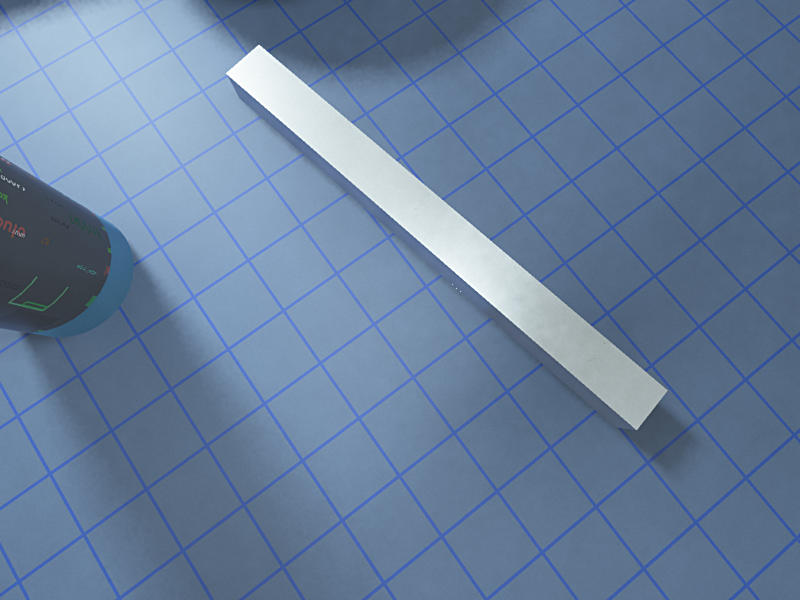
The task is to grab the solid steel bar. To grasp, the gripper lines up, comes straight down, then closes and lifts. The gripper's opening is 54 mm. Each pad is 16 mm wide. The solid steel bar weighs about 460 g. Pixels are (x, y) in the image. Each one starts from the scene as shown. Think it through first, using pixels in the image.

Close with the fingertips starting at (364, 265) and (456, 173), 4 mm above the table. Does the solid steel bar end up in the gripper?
Way in: clear.
The fingers overlap it by 12 mm from their tips.
Width at the pads: 18 mm
Once gripped, the pads press on it head-on.
Weight: about 460 g
Center of mass: (429, 228), 9 mm horizontally from the middle of where it's gripped
The pads can hold that.
Answer: Yes

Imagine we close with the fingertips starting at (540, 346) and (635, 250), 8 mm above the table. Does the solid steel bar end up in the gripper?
Way in: a finger hits the solid steel bar at (531, 328).
Answer: No.

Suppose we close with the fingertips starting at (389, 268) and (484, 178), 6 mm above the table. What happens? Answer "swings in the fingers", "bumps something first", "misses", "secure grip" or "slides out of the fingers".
Way in: clear.
The fingers overlap it by 10 mm from their tips.
Width at the pads: 18 mm
Once gripped, the pads press on it head-on.
Weight: about 460 g
Center of mass: (429, 228), 0 mm horizontally from the middle of where it's gripped
The pads can hold that.
Answer: secure grip

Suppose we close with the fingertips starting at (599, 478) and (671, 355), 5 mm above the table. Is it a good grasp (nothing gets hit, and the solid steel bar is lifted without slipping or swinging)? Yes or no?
Way in: clear.
The fingers overlap it by 11 mm from their tips.
Width at the pads: 18 mm
Once gripped, the pads press on it head-on.
Weight: about 460 g
Center of mass: (429, 228), 100 mm horizontally from the middle of where it's gripped
That's more twist than the pads can resist.
Answer: No

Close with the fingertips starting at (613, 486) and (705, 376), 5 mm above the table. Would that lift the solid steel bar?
Way in: clear.
Between the pads: nothing. They close 3 mm to the side of it.
Answer: No.
